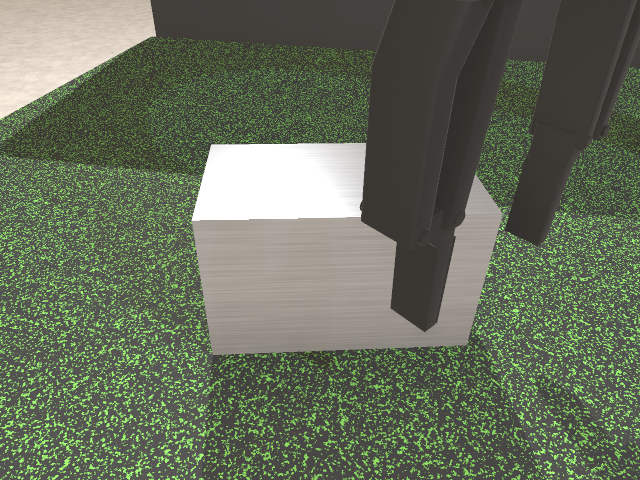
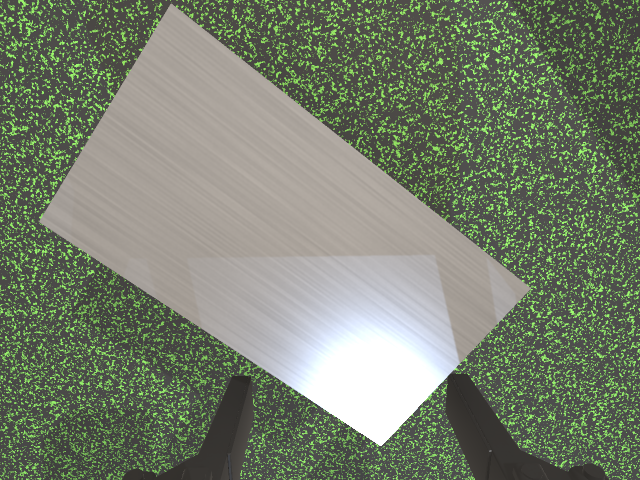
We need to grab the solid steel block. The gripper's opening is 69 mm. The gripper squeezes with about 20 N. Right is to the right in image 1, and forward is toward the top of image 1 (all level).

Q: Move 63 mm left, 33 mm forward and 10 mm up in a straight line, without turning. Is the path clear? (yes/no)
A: no
